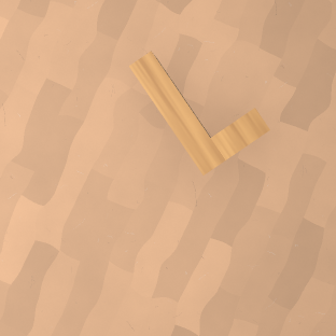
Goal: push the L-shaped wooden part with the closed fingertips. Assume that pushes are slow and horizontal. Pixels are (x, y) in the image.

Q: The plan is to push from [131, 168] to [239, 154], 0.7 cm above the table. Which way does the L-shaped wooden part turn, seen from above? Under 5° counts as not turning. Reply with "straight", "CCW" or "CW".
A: CCW

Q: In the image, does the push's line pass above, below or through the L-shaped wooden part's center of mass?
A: Below it

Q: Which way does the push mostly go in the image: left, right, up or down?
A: right
